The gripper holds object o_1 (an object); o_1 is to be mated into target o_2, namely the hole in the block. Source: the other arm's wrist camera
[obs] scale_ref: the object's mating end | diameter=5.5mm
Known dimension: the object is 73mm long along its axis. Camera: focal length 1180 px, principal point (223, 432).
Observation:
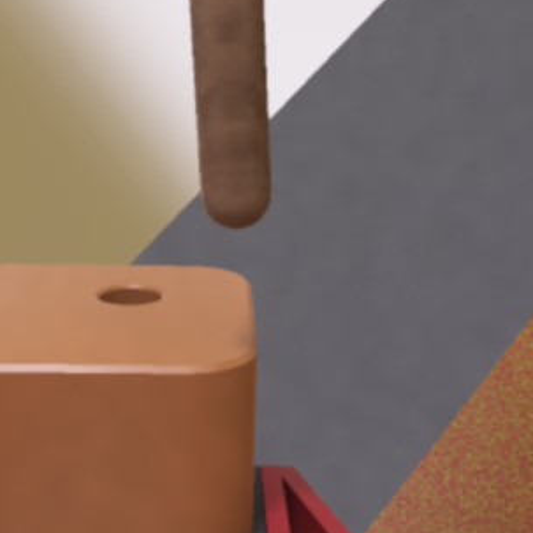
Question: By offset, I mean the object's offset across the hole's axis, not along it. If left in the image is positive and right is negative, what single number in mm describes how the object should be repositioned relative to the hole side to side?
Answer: +9.4 mm
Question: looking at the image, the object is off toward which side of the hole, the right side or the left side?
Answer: the right side
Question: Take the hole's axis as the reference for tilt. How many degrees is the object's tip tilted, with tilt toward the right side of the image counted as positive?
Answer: 4°
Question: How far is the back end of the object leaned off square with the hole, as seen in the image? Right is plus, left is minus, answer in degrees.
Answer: -4°
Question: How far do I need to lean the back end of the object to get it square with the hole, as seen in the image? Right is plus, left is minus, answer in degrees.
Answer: 4°
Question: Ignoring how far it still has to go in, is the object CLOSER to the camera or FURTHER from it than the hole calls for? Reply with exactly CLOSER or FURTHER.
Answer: CLOSER
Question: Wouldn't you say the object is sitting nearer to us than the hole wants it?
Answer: Yes
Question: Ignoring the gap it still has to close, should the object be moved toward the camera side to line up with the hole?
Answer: No
